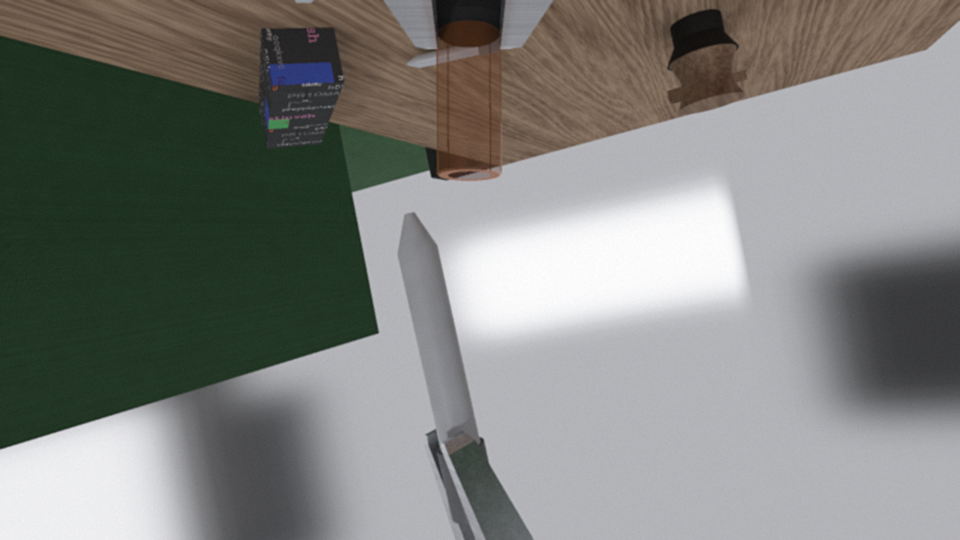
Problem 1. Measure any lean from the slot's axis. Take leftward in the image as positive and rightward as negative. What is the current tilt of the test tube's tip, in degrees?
12°
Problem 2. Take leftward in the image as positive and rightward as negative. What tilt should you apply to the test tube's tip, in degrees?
-12°
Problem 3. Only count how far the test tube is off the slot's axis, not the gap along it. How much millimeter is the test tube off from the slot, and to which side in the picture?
11.9 mm to the left
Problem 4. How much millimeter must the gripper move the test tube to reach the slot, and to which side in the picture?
11.9 mm to the right
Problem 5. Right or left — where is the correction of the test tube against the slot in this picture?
Right
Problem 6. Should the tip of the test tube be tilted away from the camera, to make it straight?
Yes
